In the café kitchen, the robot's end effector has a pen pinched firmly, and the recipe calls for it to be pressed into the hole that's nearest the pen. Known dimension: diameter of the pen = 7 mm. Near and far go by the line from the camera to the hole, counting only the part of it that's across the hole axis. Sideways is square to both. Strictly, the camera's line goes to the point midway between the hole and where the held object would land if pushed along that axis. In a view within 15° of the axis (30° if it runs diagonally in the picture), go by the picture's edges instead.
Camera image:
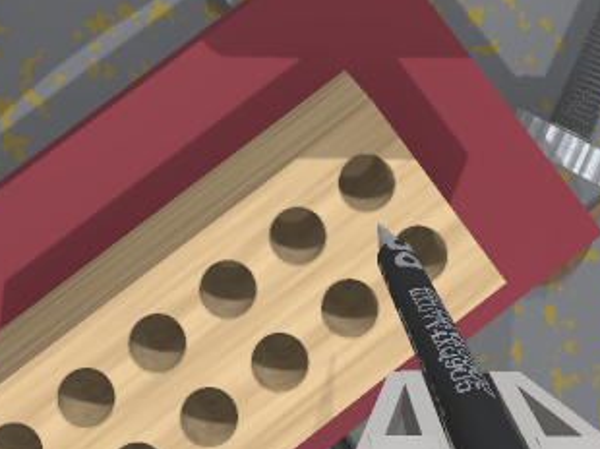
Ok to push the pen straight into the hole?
Yes. It's lined up and straight, so push it straight in.
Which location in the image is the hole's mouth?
[367, 183]
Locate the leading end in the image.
[379, 224]
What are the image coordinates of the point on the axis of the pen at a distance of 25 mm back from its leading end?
[412, 292]
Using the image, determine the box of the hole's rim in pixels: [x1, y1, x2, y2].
[338, 155, 395, 212]
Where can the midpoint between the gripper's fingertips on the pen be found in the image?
[453, 384]
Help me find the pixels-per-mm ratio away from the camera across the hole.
4.2
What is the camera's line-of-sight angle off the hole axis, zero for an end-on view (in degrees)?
22
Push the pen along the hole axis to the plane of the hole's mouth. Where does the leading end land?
[357, 181]
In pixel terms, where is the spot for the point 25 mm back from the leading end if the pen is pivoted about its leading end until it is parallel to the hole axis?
[412, 293]
